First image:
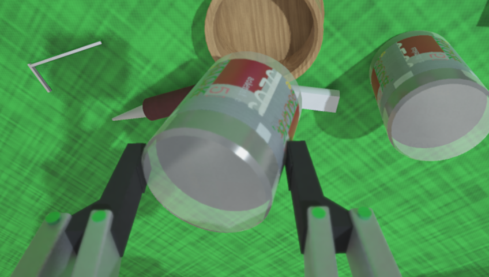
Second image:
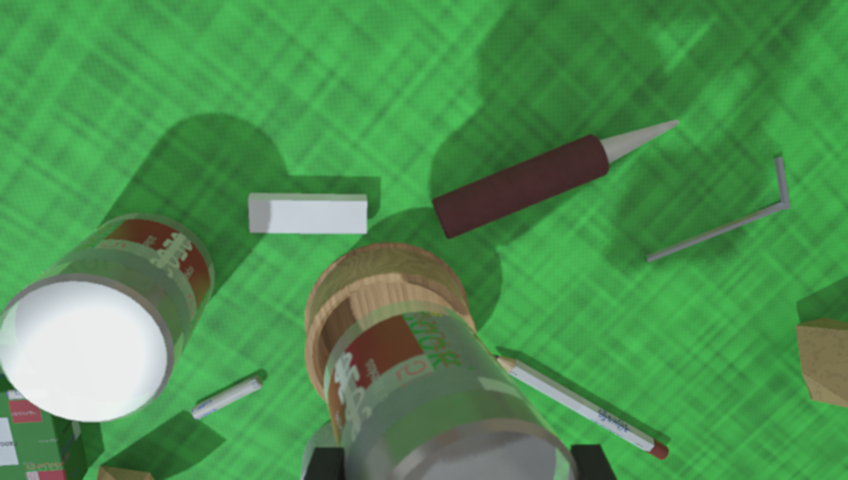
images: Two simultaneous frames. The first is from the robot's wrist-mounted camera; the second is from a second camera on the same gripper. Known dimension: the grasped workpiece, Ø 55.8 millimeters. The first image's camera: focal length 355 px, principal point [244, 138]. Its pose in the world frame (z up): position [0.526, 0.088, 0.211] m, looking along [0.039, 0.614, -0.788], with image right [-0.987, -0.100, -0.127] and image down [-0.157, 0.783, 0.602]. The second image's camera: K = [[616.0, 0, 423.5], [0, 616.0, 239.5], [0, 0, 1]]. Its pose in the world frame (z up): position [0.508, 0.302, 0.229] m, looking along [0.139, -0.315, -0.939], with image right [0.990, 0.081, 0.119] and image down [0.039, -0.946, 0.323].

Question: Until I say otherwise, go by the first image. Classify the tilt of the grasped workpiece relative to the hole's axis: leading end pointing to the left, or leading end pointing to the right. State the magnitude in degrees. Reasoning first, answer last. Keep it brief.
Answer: Leading end at [252, 97]
50 mm back along its center line: [221, 153]
If it were straight, that would be at [239, 155]
The difference has a component of 18.2 px to the left
At about 2.26 px/mm, that's 18.2 / 2.26 = 8.1 mm
Its tail end leans asin(8.1 / 50) = 9° that way, so its leading end points to the right
Answer: Right, 9°
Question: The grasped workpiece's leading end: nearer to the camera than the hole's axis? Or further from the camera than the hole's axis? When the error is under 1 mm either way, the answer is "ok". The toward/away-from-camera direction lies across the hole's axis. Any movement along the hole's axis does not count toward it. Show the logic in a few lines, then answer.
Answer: The first image: leading end at [252, 97], hole at [262, 35]
The second image: leading end at [403, 372], hole at [392, 353]
Let g be the gap along the axis, d the offset away from the first image's camera, and s the offset to the right in the first image
s ≈ 2.0 mm
In the first image it looks 33.4 mm out along the axis: 0.37 g + 0.93 d - 0.01 s = 33.4
In the second image it looks 7.0 mm out along the axis: 0.49 g - 0.84 d - 0.23 s = 7.0
Solving: g = 45.7 mm, d = 17.8 mm
Answer: Further
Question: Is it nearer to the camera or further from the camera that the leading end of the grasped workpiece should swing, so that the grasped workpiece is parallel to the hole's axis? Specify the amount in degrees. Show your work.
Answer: If it were straight, the grasped workpiece would be seen about 31° from end-on
It's seen about 34° from end-on
Its tail end leans 34 - 31 = 3° further from the camera, so its leading end points nearer to the camera
Answer: Further, 3°
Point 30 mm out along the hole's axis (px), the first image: [258, 55]
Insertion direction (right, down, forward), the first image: [0.13, -0.60, 0.79]
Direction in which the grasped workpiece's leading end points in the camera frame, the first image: [0.29, -0.58, 0.76]
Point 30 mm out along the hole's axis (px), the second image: [398, 392]
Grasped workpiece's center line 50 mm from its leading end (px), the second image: [449, 464]
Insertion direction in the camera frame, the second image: [-0.12, -0.32, 0.94]
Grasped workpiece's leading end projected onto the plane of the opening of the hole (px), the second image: [394, 314]
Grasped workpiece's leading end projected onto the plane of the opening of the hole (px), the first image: [260, 62]
